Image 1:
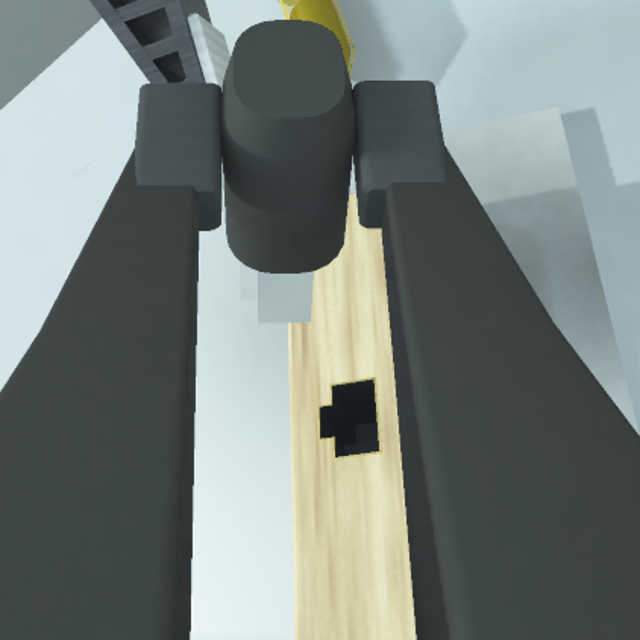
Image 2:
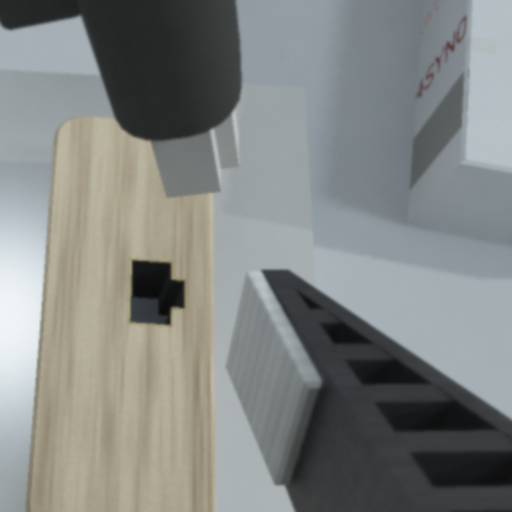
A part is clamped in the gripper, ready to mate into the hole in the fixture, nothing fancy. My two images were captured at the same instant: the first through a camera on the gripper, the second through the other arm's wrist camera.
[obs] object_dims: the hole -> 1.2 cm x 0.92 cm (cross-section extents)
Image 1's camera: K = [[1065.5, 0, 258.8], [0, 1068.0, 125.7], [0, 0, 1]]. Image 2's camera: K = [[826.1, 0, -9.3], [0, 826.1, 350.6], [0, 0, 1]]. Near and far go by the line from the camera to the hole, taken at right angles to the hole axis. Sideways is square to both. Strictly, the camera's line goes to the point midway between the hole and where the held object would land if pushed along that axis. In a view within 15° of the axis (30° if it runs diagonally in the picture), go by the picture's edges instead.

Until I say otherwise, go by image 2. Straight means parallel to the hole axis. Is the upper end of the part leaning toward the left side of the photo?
Yes

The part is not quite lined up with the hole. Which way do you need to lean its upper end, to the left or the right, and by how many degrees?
To the right, 18°

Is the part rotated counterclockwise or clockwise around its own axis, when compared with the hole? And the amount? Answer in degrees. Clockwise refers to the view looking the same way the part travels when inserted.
counterclockwise, 1 degree
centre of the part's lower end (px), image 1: [283, 284]
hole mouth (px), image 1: [354, 417]
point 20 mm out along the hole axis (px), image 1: [319, 358]
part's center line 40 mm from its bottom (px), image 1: [288, 68]
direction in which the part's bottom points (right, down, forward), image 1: [0.00, 0.65, 0.76]
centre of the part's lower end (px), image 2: [193, 156]
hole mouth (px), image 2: [151, 292]
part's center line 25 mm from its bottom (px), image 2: [162, 12]
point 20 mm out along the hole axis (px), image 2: [172, 233]
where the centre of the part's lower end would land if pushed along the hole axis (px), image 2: [146, 293]
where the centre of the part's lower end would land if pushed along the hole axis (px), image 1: [359, 415]

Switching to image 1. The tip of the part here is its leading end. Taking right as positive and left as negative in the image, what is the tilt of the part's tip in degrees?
-17°
